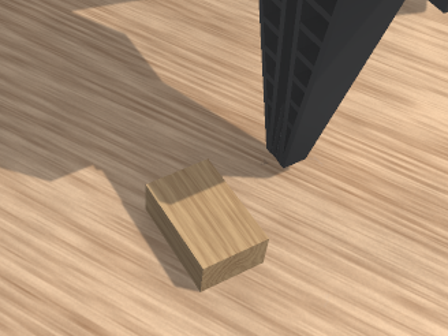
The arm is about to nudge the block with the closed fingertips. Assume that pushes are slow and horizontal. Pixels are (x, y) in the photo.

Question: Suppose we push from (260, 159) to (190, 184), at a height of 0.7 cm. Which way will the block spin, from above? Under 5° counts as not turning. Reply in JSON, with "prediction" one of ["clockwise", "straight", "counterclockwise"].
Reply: {"prediction": "counterclockwise"}
